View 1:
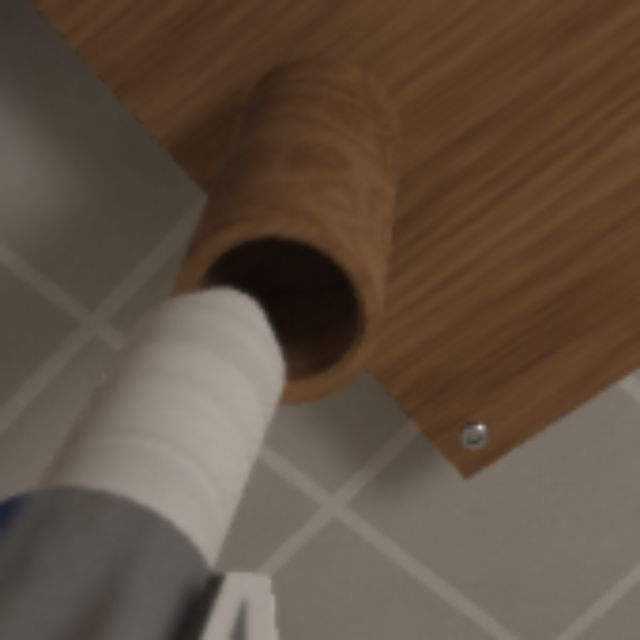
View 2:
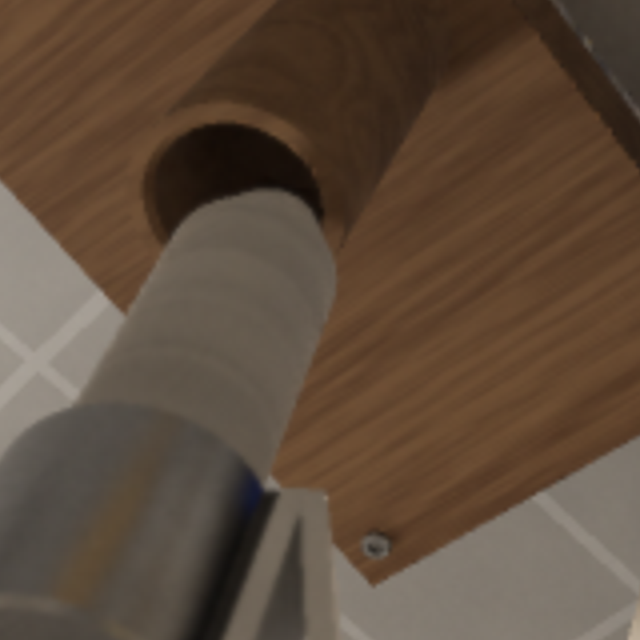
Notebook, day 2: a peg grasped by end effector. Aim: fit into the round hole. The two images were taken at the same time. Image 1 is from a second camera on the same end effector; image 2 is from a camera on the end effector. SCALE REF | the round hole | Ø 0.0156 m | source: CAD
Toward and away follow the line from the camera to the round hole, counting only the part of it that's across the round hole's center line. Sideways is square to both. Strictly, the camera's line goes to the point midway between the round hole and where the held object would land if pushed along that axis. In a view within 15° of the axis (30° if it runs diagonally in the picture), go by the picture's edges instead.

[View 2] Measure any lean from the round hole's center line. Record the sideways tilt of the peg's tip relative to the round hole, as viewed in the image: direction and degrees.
Left, 4°
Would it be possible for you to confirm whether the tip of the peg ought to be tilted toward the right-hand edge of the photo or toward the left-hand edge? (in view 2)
It ought to be tilted toward the right-hand edge.
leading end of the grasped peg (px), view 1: (225, 326)
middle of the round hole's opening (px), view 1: (277, 315)
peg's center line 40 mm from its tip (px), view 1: (103, 569)
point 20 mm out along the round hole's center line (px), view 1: (251, 420)
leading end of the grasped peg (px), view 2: (273, 229)
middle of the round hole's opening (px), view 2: (235, 206)
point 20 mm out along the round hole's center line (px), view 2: (158, 308)
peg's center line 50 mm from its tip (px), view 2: (104, 583)
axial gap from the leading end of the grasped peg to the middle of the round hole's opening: 3.2 mm
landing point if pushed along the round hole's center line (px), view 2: (283, 214)
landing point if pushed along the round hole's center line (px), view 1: (230, 310)
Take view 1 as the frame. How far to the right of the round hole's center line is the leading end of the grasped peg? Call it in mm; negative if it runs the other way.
-4.3
